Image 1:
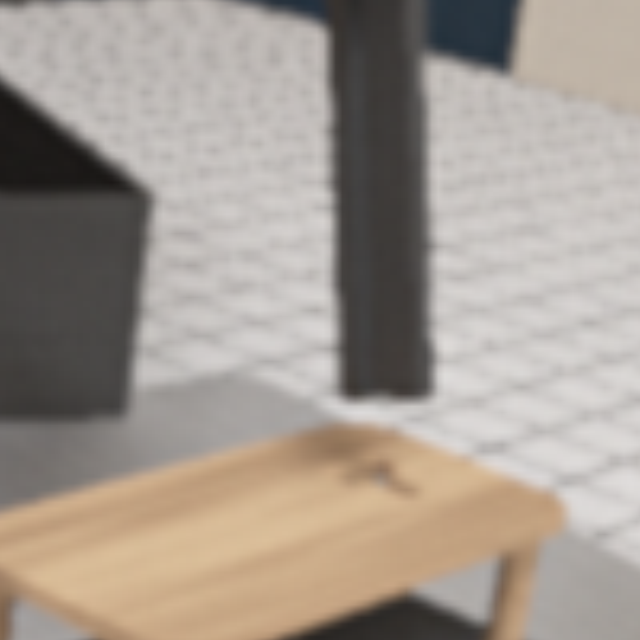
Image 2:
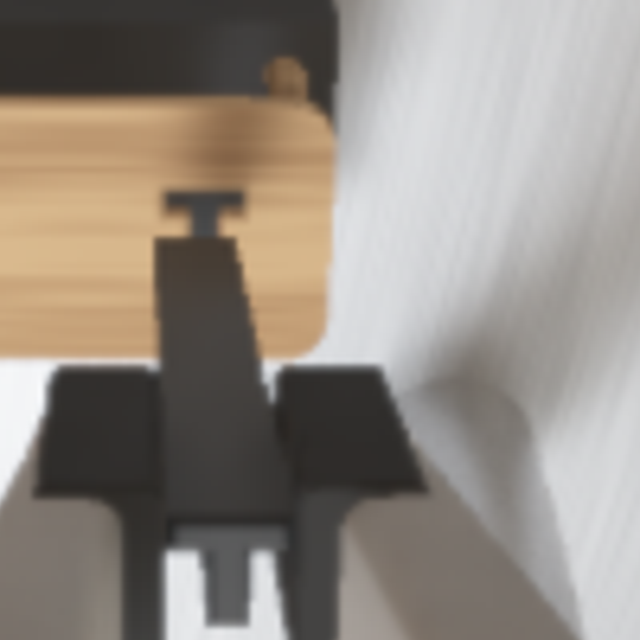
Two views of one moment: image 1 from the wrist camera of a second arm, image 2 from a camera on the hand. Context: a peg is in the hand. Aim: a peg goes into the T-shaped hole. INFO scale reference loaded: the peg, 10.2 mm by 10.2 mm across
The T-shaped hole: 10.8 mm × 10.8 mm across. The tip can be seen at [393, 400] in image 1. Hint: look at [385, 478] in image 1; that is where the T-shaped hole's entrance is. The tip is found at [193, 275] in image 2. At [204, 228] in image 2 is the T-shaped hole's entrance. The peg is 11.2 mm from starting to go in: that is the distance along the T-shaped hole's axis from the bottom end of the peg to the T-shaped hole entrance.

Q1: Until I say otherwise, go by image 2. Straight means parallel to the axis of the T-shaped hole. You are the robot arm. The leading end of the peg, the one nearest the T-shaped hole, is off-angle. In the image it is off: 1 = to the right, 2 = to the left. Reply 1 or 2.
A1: 2
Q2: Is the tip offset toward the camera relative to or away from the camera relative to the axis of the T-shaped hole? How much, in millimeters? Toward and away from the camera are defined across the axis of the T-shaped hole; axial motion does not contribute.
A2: away, 0.3 mm
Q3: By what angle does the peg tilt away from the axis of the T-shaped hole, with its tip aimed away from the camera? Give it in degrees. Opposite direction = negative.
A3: 13
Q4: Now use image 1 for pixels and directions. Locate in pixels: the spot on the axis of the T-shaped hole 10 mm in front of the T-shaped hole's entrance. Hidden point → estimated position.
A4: [396, 405]
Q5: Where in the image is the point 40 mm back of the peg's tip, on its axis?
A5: [385, 83]
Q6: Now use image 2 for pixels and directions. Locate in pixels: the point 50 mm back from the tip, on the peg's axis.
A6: [211, 426]
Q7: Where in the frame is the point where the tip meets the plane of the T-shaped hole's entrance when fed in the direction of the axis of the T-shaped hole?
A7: [193, 231]
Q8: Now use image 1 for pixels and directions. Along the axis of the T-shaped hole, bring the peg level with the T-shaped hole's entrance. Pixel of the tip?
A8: [381, 481]
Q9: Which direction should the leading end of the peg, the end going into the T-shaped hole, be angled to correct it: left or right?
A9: left
